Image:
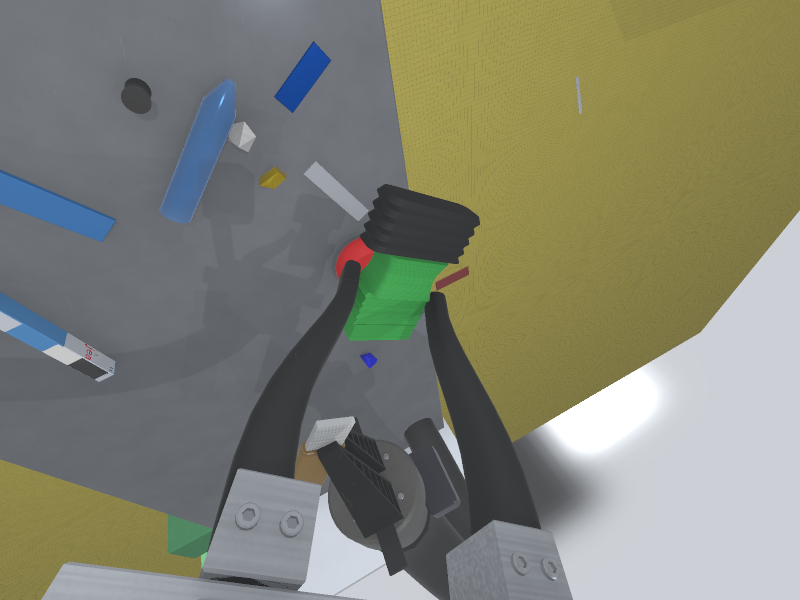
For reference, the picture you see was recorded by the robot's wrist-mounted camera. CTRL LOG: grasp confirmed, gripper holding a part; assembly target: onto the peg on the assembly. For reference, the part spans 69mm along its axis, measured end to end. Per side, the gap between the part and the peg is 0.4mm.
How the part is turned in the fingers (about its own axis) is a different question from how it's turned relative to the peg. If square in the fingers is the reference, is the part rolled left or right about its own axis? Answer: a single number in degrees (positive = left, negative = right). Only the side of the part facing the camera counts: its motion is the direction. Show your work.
Across its leading end, its midline runs from (343, 330) to (402, 330)
Square in the fingers, that would run from (341, 320) to (406, 339)
So it's rolled about 25° right
Answer: -25
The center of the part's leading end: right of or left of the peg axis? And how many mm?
4.3 mm left
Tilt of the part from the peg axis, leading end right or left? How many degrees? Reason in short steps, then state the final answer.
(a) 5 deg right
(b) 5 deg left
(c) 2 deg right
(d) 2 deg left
Leading end at (374, 330)
50 mm back along its center line: (415, 242)
If it were straight, that would be at (418, 245)
The difference has a component of 3.8 px left
At about 2.37 px/mm, that's 3.8 / 2.37 = 1.6 mm
Its rear end leans asin(1.6 / 50) = 2° that way, so its leading end points right
Answer: c
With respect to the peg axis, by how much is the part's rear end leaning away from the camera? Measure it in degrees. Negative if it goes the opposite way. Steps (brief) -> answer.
Leading end at (374, 330)
50 mm back along its center line: (415, 242)
If it were straight, that would be at (418, 245)
The difference has a component of 2.3 px away from the camera
At about 0.91 px/mm, that's 2.3 / 0.91 = 2.5 mm
Its rear end leans asin(2.5 / 50) = 3° that way, so its leading end points toward the camera
Answer: +3
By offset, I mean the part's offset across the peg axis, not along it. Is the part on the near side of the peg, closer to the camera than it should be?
No
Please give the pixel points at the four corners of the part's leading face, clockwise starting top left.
(338, 320), (396, 321), (409, 340), (348, 341)
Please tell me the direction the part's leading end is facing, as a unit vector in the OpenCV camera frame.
[-0.38, 0.79, 0.48]
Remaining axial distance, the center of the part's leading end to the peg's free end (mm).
68.6 mm
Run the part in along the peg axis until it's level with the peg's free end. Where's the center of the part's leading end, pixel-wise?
(332, 412)
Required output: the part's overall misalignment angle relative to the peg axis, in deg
3
